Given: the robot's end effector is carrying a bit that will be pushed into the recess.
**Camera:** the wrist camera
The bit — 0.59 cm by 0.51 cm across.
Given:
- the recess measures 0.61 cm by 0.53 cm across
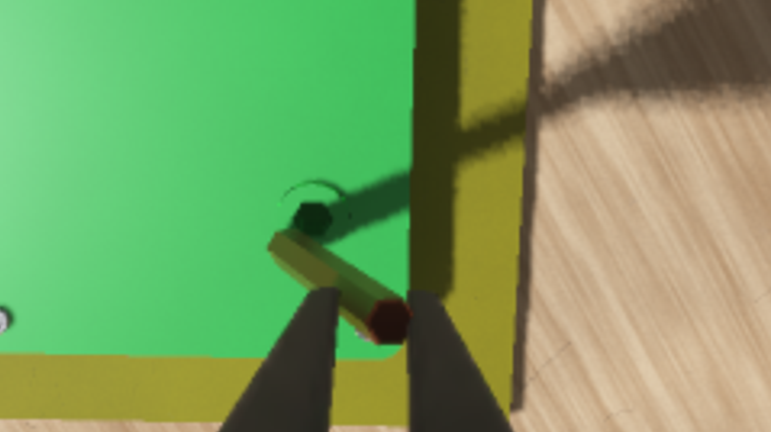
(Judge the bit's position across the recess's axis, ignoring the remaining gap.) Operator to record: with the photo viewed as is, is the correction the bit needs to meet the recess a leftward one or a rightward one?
Rightward
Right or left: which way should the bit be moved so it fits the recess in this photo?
right
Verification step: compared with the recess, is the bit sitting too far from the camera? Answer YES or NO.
YES
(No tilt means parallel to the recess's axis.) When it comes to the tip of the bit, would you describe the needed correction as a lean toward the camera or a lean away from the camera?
Toward
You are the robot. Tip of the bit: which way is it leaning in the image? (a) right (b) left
b
